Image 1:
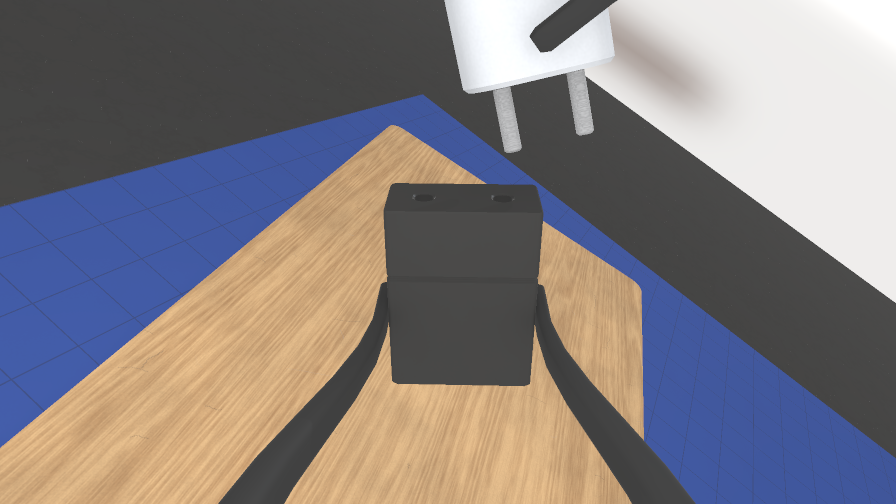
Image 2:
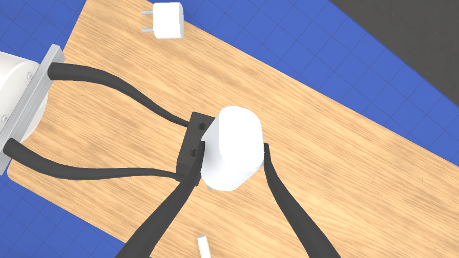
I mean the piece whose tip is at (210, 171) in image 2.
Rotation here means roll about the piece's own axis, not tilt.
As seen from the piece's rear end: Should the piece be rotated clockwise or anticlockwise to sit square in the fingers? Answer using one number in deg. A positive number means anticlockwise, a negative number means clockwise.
-4
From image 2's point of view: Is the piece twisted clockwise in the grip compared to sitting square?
No
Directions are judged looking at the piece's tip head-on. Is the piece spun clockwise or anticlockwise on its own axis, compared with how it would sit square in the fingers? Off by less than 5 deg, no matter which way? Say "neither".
neither
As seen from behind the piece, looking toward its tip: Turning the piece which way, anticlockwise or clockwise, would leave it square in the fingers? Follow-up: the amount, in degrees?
4 deg clockwise
